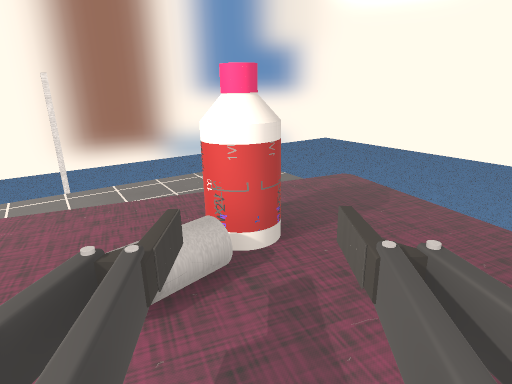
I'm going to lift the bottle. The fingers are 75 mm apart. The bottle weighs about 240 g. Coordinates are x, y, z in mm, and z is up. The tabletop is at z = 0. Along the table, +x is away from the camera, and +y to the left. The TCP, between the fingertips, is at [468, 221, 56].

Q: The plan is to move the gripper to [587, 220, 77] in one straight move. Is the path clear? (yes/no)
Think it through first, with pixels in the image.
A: Path of the gripper's tip: [259, 225] to [258, 142]
Height above the table: 56 mm to 77 mm
After 94 mm, a finger hits the bottle at [206, 143].
Answer: no

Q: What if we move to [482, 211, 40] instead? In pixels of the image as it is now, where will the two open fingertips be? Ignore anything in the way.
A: [209, 241] and [348, 239]

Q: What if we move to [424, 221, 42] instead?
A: [159, 308] and [363, 305]

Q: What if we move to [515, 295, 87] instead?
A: [70, 147] and [196, 145]

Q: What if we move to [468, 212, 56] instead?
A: [200, 226] and [356, 223]
